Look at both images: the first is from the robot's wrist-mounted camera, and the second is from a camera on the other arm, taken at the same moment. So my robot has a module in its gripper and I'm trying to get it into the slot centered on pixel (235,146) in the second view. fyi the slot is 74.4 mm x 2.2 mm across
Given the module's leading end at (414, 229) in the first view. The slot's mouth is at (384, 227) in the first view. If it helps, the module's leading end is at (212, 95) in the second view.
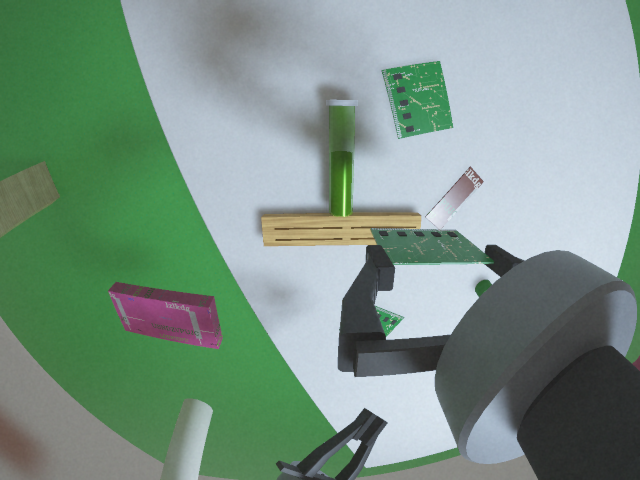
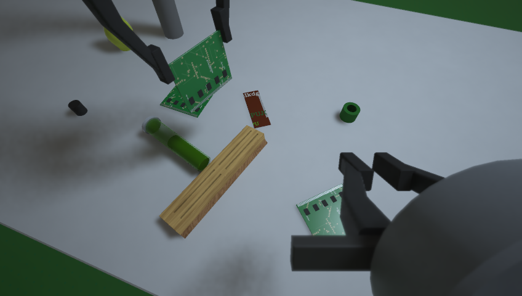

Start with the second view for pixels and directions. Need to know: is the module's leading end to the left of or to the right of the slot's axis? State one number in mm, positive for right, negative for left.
-6.7

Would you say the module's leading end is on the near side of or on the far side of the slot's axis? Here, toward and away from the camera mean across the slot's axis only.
Far side

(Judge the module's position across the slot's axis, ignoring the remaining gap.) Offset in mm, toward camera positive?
-22.4 mm

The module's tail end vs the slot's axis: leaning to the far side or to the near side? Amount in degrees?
Near side, 1.9 degrees

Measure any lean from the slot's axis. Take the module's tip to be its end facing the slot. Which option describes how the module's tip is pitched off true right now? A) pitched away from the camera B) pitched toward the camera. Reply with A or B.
A
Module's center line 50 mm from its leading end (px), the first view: (436, 254)
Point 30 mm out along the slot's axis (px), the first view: (390, 235)
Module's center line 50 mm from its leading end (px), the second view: (199, 59)
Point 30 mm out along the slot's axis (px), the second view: (231, 133)
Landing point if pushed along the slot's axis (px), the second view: (227, 137)
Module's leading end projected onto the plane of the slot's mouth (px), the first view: (391, 207)

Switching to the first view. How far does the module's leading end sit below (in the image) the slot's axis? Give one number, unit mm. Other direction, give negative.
-22.4

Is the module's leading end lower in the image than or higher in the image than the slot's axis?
Higher

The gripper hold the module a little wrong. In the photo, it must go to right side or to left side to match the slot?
Left side
